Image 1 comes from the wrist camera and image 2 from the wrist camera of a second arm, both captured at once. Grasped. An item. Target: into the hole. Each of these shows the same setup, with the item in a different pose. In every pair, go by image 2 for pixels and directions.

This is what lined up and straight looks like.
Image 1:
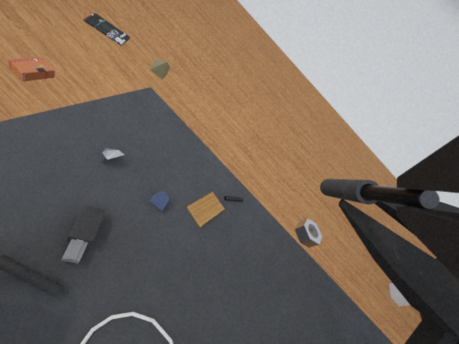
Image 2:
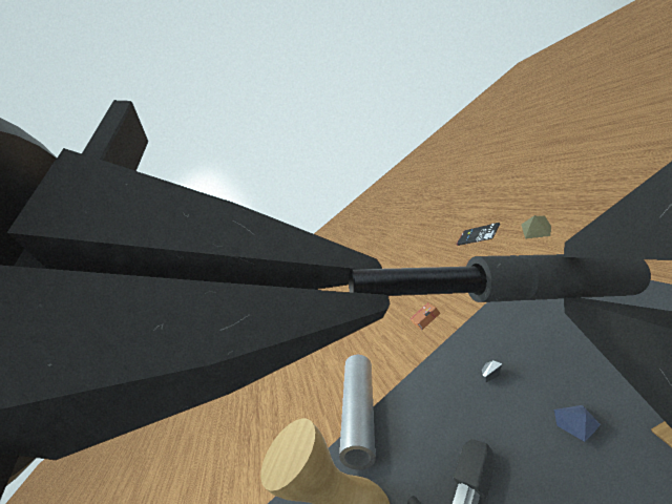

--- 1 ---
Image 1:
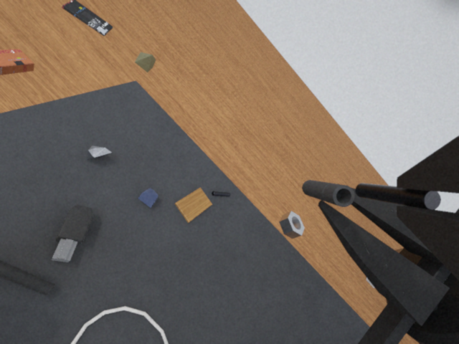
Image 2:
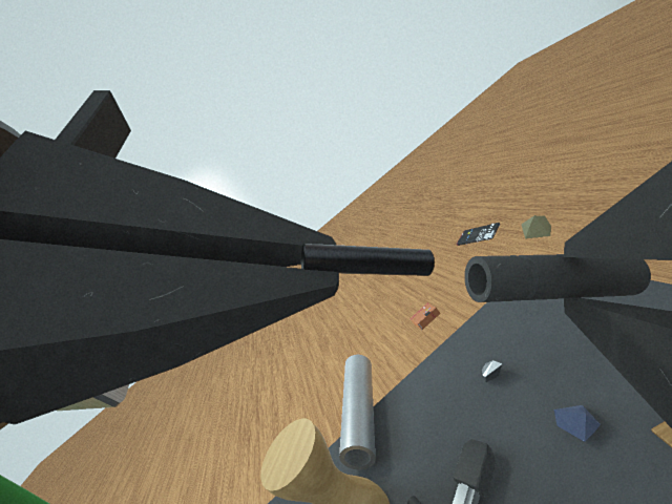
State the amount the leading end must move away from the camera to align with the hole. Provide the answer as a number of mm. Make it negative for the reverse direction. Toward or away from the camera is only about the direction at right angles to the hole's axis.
-1.2
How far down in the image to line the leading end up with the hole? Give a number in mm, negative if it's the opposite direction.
4.4
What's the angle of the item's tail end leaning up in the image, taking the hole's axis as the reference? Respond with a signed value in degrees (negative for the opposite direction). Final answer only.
3
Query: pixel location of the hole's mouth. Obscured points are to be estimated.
(477, 279)

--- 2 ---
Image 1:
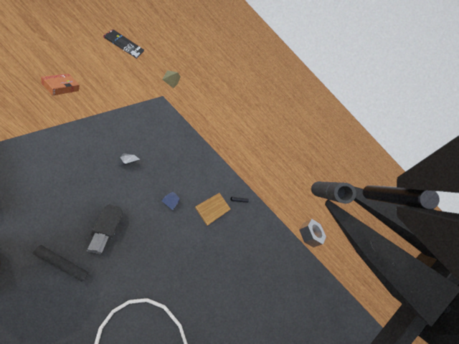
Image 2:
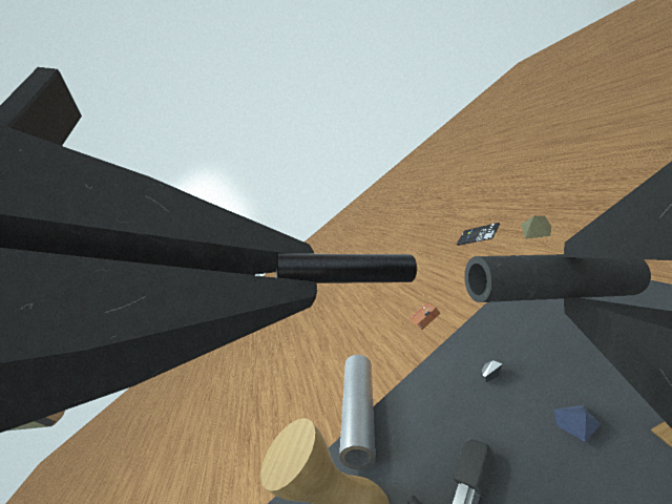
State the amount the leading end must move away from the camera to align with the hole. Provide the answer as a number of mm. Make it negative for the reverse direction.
1.8
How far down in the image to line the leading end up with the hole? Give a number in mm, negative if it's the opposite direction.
3.1
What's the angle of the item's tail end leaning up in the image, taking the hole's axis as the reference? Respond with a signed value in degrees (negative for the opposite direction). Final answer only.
1
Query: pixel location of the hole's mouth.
(477, 279)

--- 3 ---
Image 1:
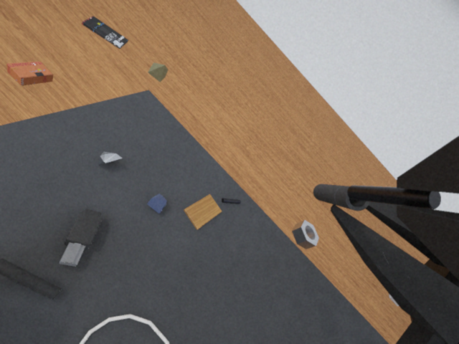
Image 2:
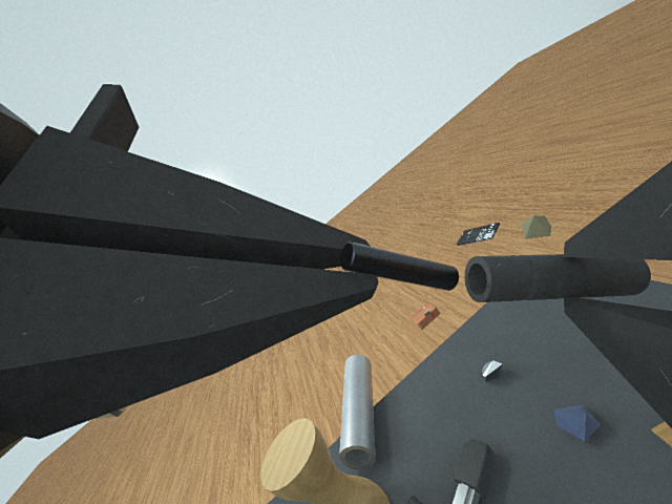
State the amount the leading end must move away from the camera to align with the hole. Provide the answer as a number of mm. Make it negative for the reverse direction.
-5.7
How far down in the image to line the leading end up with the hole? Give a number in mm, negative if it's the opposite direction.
0.5
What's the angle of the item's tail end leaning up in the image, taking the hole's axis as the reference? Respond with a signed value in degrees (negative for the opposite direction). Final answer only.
11
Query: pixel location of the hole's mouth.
(477, 279)

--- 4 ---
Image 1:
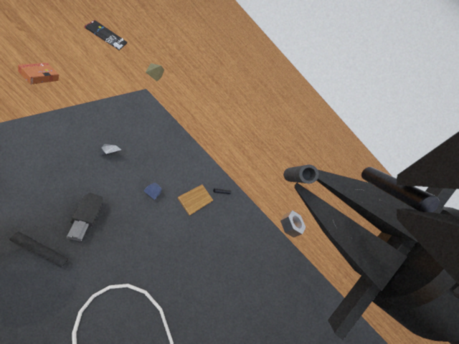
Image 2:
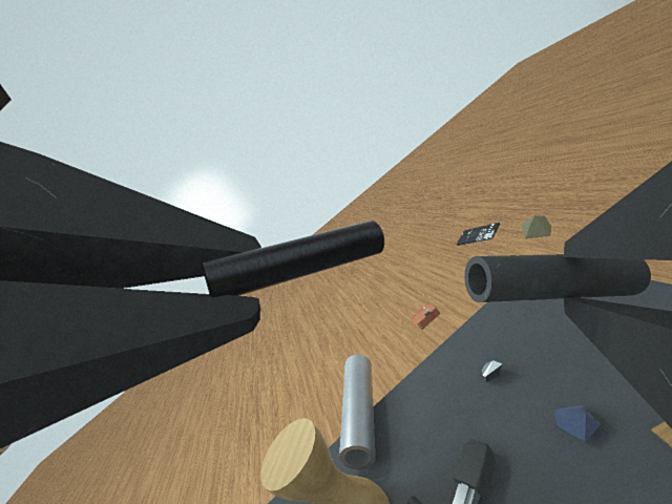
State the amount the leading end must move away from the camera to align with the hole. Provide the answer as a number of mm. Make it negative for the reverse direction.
13.8
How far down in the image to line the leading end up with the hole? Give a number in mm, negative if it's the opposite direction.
9.8
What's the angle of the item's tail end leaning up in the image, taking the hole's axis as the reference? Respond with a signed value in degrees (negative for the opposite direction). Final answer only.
-14
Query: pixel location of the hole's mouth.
(477, 279)
